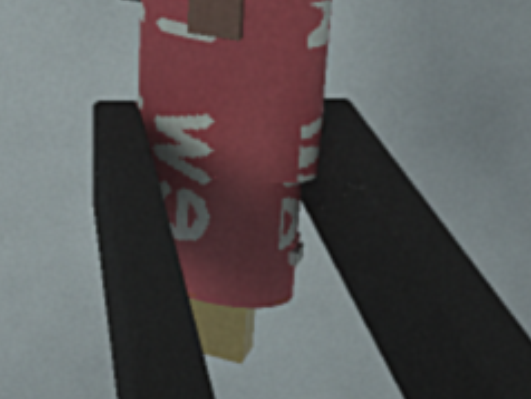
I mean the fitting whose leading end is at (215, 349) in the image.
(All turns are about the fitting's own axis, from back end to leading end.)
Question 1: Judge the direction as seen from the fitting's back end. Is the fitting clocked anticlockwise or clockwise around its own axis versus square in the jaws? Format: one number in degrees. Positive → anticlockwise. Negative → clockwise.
-27
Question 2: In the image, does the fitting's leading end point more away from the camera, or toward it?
away
